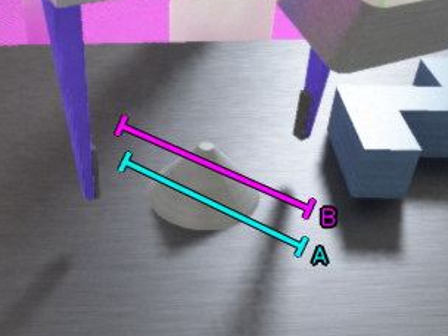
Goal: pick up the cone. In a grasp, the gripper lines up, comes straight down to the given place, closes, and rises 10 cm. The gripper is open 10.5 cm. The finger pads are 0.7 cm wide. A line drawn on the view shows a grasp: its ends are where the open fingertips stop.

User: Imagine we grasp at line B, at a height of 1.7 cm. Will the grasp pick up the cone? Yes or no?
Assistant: No
